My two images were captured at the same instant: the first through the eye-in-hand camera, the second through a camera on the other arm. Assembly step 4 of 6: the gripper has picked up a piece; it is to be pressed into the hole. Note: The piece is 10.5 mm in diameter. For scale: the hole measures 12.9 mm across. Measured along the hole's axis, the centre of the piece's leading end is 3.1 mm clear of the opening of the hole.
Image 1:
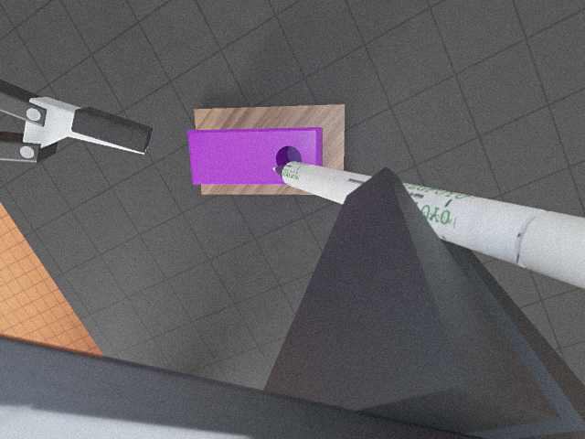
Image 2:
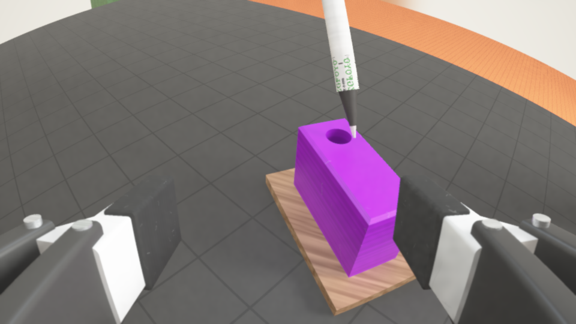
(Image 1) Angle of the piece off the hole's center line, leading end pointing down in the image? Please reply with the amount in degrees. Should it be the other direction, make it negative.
-0.1

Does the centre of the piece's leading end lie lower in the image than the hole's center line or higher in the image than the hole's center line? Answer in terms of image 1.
lower

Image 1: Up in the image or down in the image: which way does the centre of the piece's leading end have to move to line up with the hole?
up

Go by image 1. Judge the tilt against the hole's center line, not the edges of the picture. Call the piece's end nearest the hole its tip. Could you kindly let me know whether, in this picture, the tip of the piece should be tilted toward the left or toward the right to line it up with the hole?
The tip should be tilted toward the right.

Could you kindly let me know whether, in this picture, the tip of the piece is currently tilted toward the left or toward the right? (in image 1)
The tip is tilted toward the left.

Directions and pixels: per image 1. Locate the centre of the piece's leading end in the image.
(273, 168)

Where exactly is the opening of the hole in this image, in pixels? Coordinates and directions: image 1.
(288, 159)

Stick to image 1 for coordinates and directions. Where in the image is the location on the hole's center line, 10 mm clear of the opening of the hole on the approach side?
(285, 161)

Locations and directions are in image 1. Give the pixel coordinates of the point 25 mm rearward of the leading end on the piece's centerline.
(296, 174)

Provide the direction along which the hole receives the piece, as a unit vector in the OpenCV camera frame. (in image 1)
[0.13, -0.26, 0.96]

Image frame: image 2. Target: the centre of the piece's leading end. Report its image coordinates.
(354, 137)

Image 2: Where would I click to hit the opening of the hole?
(338, 136)

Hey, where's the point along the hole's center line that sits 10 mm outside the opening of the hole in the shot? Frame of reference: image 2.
(341, 118)

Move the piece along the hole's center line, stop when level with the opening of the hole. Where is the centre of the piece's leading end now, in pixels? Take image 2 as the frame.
(353, 142)

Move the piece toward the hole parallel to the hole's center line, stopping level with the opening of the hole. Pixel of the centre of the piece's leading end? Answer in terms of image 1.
(274, 167)
